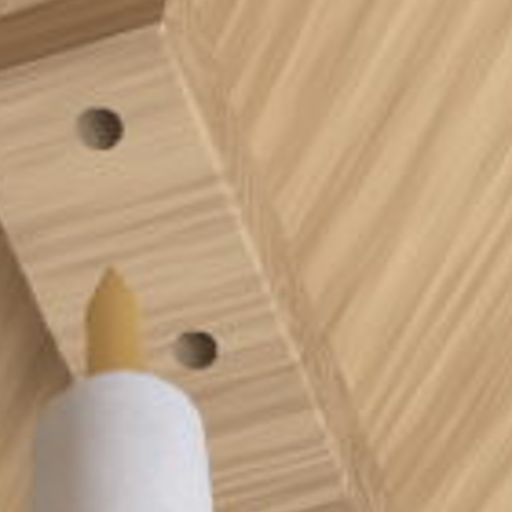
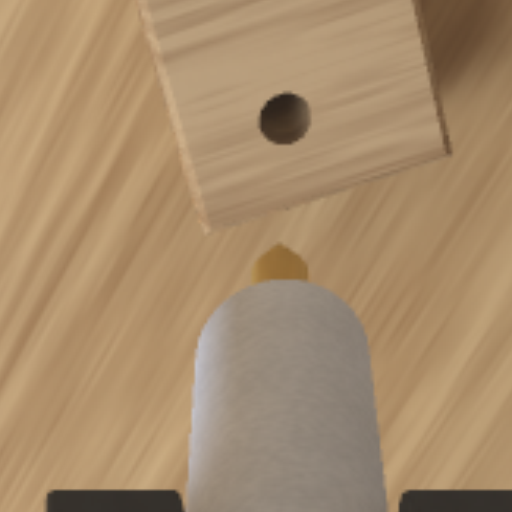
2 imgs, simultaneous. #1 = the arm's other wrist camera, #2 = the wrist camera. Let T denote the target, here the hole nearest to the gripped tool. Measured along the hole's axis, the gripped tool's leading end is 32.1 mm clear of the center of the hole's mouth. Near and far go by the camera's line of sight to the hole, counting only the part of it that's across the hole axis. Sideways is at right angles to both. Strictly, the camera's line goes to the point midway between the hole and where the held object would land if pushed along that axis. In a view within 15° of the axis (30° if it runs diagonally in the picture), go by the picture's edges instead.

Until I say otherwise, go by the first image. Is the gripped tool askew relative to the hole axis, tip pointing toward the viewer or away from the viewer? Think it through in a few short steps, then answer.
If it were straight, the gripped tool would be seen about 33° from end-on
It's seen about 31° from end-on
Its back end leans 33 - 31 = 2° toward the viewer, so its tip points away from the viewer
Answer: away
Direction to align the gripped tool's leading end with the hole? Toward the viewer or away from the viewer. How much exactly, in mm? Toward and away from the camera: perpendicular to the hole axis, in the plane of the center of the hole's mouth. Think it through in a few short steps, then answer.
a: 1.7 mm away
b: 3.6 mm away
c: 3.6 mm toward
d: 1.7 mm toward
The first image: tip at (111, 269), hole at (99, 128)
The second image: tip at (279, 247), hole at (285, 119)
Let g be the gap along the axis, d the offset away from the first image's camera, and s the offset to the right in the first image
s ≈ 4.4 mm
In the first image it looks 12.1 mm out along the axis: 0.48 g + 0.88 d - 0.02 s = 12.1
In the second image it looks 9.6 mm out along the axis: 0.32 g - 0.66 d - 0.68 s = 9.6
Solving: g = 32.0 mm, d = -3.6 mm
Answer: b
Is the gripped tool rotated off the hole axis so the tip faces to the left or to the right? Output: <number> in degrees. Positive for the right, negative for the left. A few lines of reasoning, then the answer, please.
Tip at (111, 269)
30 mm back along its center line: (119, 476)
If it were straight, that would be at (66, 481)
The difference has a component of 51.3 px to the right
At about 13.14 px/mm, that's 51.3 / 13.14 = 3.9 mm
Its back end leans asin(3.9 / 30) = 7° that way, so its tip points to the left
Answer: -7
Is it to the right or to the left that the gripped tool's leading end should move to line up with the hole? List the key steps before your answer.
Tip at (111, 269), hole at (99, 128)
Gap along the axis ≈ 32.1 mm
Pushed straight in, it lands at (145, 110)
Its miss has a component of 40.7 px to the right
Scale that way ≈ 9.19 px/mm
Offset = 40.7 / 9.19 = 4.4 mm
Answer: left
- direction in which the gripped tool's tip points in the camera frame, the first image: [-0.14, -0.35, 0.93]
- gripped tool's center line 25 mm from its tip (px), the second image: (281, 355)
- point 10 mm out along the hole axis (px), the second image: (300, 148)
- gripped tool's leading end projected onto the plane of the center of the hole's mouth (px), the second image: (233, 141)
